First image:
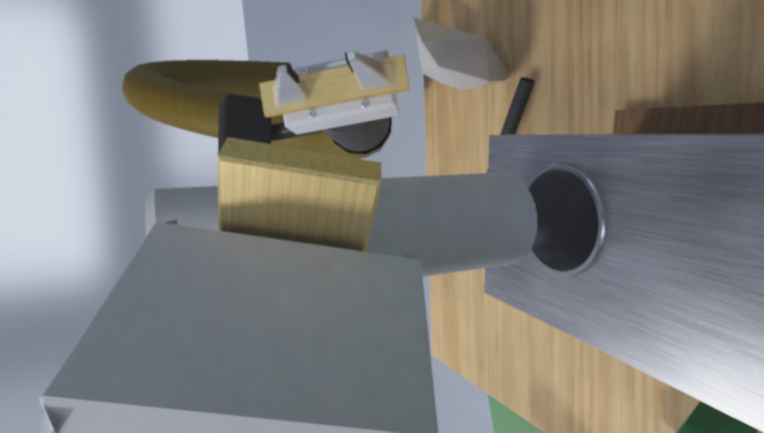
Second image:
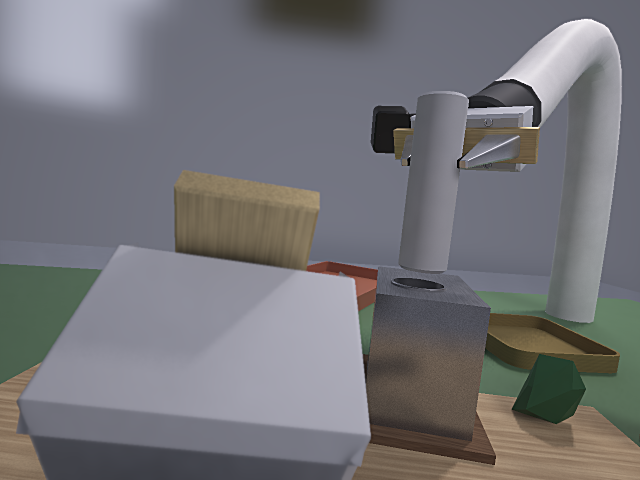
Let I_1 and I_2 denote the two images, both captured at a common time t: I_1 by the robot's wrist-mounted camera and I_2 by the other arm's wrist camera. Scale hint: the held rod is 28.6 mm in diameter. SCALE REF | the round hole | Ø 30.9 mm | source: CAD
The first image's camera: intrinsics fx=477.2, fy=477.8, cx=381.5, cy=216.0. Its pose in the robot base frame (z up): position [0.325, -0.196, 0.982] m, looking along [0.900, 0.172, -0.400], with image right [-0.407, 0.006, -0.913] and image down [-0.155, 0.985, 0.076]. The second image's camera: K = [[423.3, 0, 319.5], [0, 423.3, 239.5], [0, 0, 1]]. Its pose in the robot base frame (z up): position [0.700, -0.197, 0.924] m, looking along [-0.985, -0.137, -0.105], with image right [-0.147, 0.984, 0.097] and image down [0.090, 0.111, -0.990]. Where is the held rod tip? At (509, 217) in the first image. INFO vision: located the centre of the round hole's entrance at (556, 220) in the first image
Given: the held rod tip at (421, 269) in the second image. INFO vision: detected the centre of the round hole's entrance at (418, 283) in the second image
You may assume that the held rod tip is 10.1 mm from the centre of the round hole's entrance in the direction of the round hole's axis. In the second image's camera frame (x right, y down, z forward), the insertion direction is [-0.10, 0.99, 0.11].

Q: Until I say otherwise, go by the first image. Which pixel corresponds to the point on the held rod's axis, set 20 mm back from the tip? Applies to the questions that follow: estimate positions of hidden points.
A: (455, 223)
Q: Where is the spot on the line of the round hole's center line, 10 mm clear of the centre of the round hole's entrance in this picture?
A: (530, 223)
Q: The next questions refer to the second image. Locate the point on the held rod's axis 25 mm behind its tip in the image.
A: (426, 228)
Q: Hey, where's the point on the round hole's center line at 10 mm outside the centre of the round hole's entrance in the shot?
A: (420, 267)
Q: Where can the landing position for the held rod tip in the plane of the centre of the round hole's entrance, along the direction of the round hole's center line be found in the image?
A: (419, 286)
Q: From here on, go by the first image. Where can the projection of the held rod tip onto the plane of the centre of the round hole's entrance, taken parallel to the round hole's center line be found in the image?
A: (535, 215)
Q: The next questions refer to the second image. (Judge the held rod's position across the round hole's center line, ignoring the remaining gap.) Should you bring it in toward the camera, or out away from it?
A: Out away from it
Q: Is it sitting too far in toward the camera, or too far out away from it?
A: Too far in toward the camera
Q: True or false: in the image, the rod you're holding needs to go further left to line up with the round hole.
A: True
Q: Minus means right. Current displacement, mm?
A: -0.9 mm
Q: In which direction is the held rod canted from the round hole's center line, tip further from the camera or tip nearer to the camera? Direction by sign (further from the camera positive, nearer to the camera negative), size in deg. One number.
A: 0
